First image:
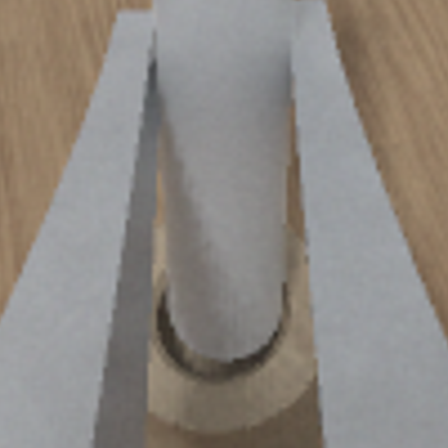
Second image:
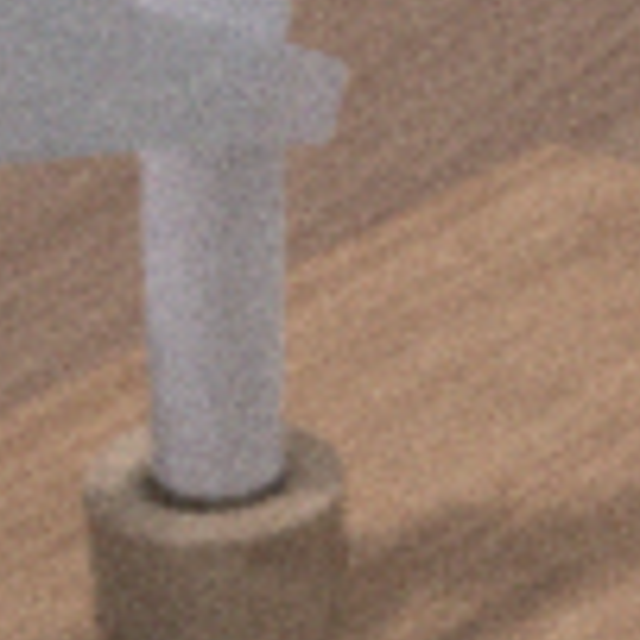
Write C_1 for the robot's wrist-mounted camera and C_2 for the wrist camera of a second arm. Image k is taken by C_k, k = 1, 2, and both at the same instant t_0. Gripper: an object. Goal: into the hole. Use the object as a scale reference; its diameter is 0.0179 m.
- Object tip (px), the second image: (216, 461)
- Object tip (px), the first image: (225, 302)
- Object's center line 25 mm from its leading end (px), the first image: (224, 210)
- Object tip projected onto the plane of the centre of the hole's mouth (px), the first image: (226, 309)
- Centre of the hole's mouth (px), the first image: (218, 310)
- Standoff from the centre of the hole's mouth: 2.2 mm
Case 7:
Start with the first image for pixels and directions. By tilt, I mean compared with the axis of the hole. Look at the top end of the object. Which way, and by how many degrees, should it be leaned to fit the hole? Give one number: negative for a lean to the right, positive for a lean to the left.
+3°
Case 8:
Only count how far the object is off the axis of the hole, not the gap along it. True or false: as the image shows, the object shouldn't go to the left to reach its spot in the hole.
False
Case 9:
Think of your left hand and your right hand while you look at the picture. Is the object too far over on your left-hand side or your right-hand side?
It's too far over on the right-hand side.
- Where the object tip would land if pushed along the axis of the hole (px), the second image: (217, 475)
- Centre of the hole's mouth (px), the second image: (212, 472)
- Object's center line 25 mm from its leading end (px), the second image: (214, 298)
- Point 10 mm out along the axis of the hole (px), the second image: (208, 407)
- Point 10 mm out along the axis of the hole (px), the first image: (214, 275)
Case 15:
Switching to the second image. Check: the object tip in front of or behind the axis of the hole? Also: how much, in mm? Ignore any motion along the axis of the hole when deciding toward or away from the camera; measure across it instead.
In front, 1.1 mm
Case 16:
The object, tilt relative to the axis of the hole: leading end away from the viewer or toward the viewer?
Away
